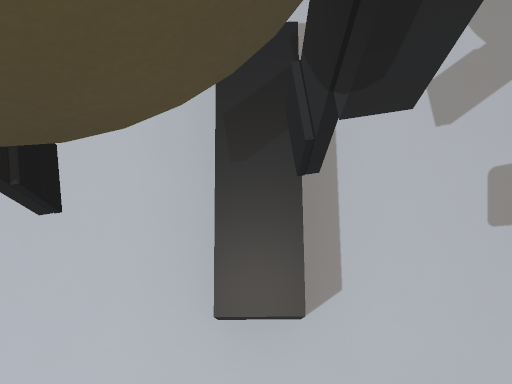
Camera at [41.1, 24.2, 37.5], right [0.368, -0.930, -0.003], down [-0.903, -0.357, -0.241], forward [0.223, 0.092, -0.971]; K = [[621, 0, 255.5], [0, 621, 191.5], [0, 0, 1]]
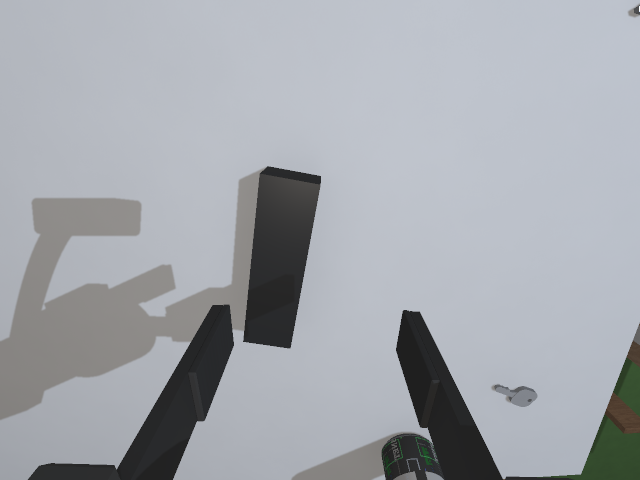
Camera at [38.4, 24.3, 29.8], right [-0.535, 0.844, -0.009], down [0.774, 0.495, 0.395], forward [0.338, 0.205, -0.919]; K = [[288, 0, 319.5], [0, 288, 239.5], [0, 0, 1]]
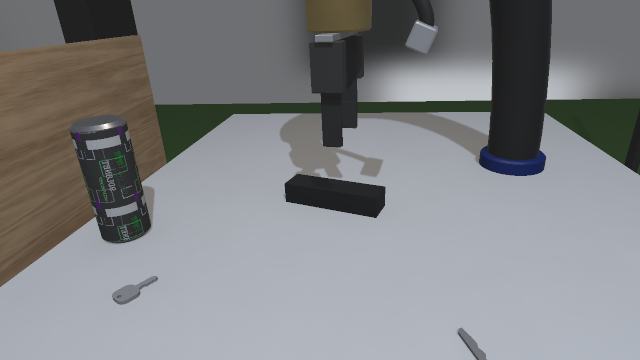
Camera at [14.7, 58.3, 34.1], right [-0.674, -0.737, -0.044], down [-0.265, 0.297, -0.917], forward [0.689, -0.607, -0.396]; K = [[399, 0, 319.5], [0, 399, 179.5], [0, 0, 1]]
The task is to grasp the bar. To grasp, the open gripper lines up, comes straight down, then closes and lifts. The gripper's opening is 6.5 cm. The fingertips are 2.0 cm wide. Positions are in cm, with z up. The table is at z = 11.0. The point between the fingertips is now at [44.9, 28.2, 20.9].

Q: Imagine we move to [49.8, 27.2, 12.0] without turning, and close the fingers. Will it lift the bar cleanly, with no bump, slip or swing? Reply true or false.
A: true
